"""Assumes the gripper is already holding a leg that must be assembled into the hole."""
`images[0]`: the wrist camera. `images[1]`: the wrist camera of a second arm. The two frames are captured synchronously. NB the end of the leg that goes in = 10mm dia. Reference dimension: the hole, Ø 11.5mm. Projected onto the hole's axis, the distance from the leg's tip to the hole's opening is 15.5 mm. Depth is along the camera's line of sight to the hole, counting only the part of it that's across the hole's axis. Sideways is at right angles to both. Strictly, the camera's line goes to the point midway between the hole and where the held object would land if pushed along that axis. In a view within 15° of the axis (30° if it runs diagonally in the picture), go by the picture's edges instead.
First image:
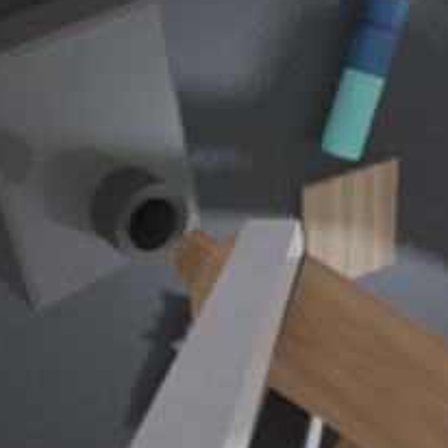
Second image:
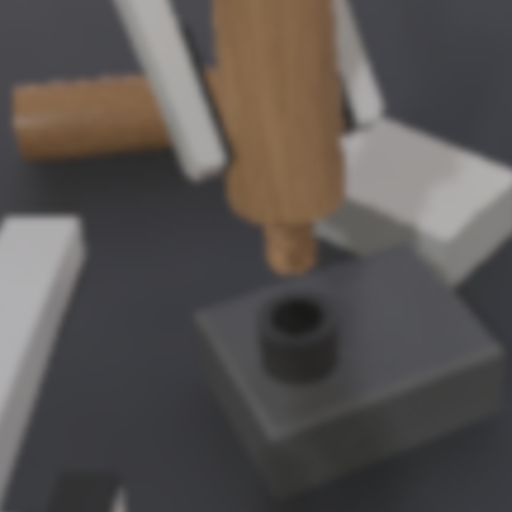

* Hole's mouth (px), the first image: [153, 224]
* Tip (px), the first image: [192, 253]
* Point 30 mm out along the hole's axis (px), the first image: [237, 282]
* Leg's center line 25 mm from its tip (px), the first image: [269, 305]
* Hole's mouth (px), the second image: [297, 317]
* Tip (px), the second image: [292, 258]
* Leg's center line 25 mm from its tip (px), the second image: [285, 157]
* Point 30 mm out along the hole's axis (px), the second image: [288, 202]
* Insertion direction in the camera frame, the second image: [0.00, 0.77, 0.64]
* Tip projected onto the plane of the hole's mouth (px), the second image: [296, 315]
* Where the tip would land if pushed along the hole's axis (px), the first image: [151, 224]
